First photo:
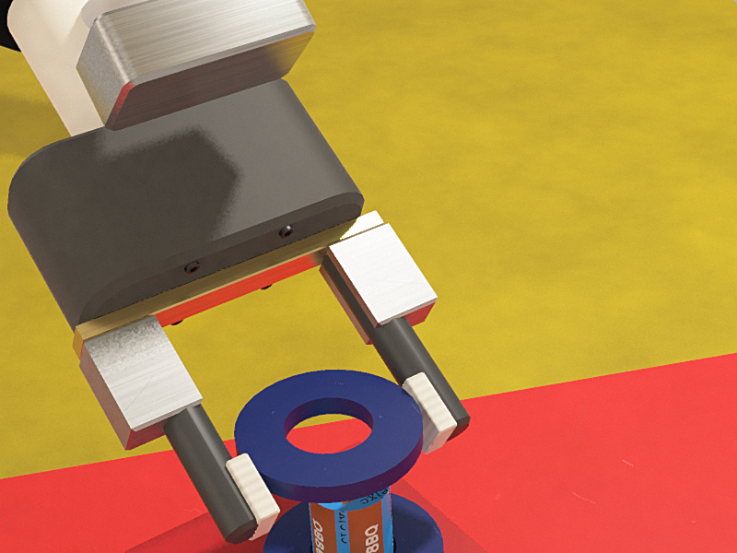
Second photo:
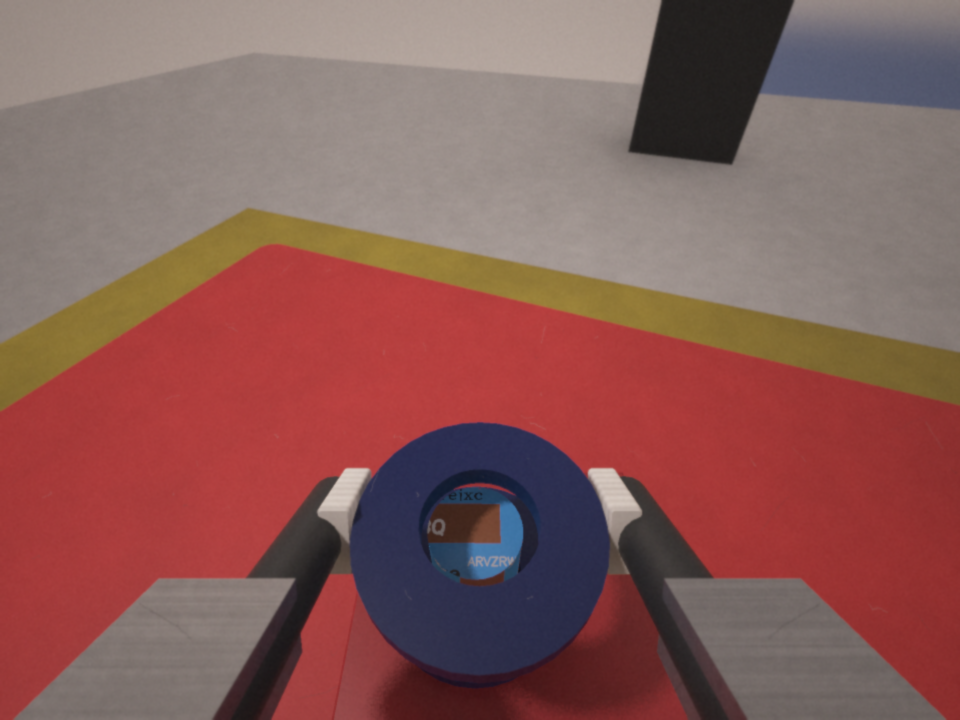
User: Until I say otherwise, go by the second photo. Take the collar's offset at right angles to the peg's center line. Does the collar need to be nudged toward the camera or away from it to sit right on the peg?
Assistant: Away from it
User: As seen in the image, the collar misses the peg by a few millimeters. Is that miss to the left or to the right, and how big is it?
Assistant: To the right, 1.1 mm
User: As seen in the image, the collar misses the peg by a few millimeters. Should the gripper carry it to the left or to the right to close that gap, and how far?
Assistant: To the left, 1.1 mm
